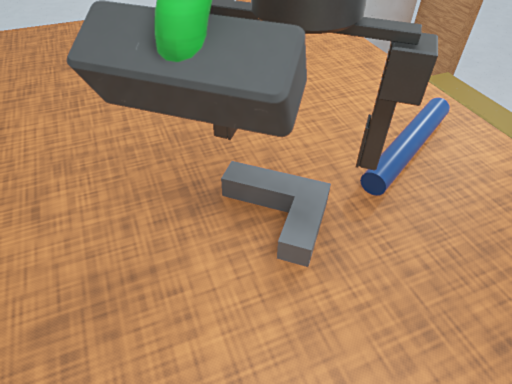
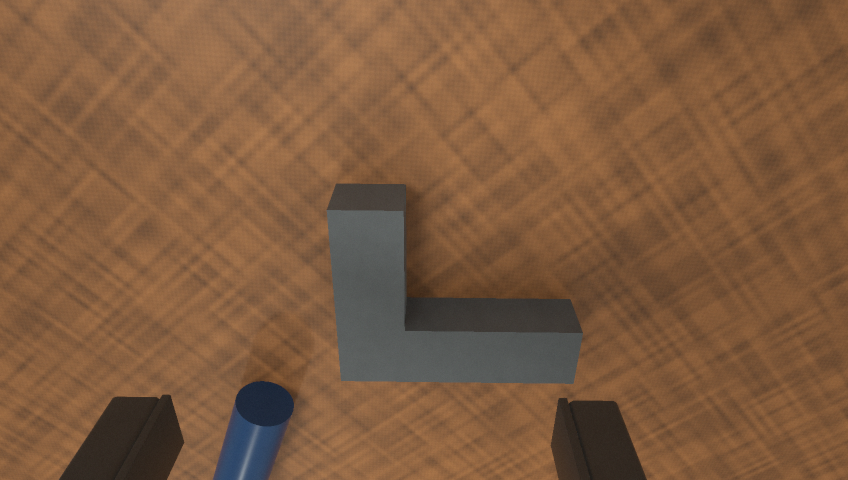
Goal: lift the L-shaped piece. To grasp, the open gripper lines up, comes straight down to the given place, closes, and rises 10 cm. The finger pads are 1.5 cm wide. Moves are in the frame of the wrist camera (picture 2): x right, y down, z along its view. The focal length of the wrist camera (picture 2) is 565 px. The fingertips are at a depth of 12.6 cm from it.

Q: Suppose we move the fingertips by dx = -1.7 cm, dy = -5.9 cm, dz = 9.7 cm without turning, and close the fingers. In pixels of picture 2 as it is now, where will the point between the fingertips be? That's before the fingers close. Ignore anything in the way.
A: (347, 192)

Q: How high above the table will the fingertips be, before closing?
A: 1.0 cm

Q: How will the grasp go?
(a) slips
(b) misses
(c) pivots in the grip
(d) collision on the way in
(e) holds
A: e

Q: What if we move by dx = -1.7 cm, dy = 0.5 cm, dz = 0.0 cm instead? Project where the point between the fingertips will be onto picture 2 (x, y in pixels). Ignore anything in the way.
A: (291, 442)

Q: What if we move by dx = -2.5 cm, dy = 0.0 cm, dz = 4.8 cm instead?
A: (302, 370)
